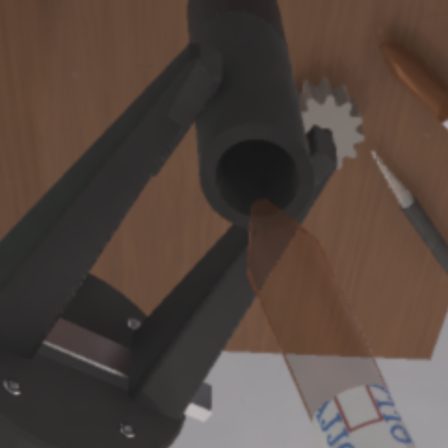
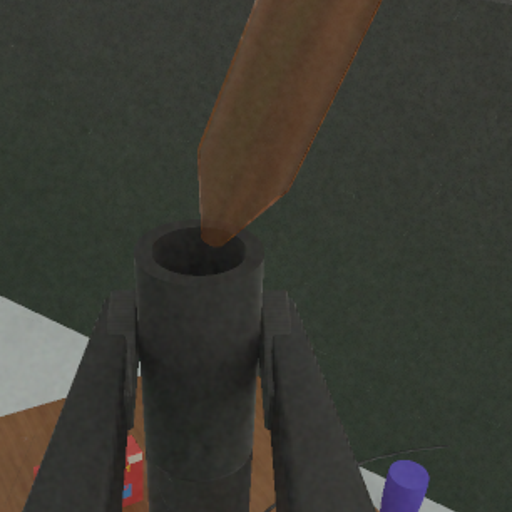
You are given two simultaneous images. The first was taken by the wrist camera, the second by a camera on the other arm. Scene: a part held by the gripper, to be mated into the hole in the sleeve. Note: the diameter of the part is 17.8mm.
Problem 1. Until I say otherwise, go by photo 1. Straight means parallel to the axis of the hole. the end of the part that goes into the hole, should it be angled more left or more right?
right
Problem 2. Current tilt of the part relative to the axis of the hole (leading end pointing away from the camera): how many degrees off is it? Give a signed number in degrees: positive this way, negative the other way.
-15.3
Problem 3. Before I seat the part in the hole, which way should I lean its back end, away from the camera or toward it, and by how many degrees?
Toward the camera, by 15.3 degrees.
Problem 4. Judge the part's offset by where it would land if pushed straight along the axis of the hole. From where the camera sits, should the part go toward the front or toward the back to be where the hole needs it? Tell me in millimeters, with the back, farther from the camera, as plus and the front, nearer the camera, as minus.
-4.1 mm
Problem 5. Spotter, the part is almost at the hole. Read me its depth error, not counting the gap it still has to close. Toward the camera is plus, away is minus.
-4.1 mm
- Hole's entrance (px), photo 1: x=257, y=179
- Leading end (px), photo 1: x=260, y=206
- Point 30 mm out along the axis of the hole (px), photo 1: x=269, y=261
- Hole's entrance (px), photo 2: x=199, y=250
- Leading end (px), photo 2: x=212, y=240
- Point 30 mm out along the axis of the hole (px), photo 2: x=199, y=99
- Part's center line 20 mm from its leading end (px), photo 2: x=253, y=147
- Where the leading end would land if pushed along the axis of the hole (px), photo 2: x=212, y=258
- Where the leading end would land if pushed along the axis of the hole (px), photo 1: x=259, y=196
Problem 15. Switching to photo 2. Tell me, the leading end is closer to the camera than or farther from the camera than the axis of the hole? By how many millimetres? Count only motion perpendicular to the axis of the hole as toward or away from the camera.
3.2 mm closer
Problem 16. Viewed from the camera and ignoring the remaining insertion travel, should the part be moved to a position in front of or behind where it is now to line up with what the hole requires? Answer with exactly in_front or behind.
behind
